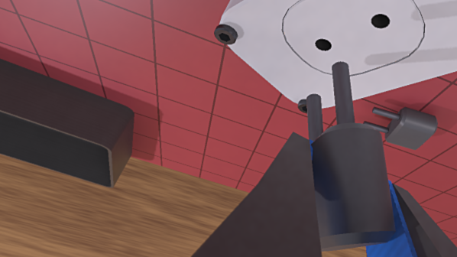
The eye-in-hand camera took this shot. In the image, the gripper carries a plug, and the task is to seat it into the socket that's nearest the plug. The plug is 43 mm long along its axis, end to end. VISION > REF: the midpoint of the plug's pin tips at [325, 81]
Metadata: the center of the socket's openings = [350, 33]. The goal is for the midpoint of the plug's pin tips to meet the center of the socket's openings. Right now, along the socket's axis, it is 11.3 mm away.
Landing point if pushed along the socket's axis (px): [332, 52]
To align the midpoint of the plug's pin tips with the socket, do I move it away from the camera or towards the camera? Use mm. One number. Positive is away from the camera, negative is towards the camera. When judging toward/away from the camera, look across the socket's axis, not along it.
-9
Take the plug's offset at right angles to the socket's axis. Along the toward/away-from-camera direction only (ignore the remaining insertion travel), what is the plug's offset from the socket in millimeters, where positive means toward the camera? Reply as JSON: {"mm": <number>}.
{"mm": -9}
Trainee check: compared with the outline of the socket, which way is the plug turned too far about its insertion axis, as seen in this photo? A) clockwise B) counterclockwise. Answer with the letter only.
B
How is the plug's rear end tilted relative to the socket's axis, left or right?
Right
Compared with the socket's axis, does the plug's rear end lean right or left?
Right
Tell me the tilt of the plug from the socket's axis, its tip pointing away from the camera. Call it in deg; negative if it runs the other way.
-9.8
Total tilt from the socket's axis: 17.9°
